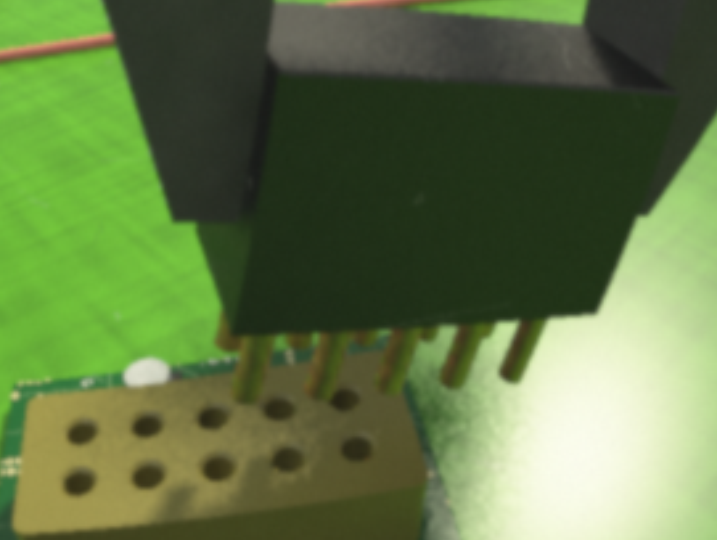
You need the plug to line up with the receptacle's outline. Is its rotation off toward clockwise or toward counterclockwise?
It's off toward counterclockwise.
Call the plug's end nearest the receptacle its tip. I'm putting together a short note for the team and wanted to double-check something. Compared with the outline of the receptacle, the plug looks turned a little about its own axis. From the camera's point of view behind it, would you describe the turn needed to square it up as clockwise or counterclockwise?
Clockwise
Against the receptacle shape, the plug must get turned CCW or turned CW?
CW
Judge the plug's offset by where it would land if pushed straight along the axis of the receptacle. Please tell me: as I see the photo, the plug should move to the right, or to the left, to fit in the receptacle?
To the left
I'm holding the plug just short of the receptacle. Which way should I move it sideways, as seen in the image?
Left.
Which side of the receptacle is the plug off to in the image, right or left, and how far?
Right, 18.4 mm
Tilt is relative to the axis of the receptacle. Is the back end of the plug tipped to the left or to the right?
right
